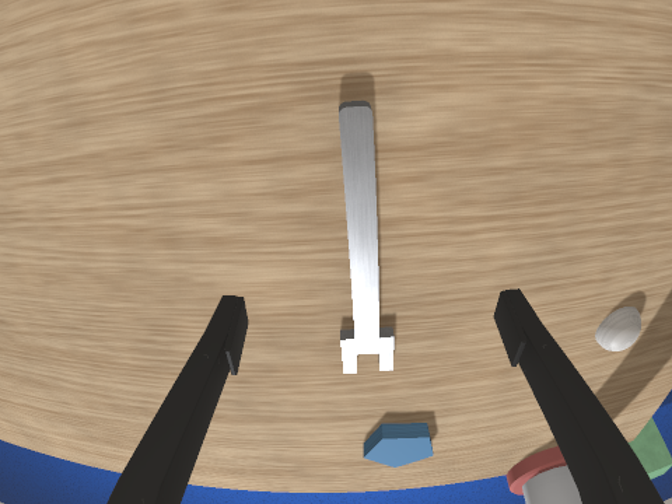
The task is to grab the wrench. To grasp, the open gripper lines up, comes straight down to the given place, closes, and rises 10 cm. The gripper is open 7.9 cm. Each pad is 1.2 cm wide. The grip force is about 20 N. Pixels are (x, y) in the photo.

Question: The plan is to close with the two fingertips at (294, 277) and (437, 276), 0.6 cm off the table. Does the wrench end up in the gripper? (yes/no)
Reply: yes
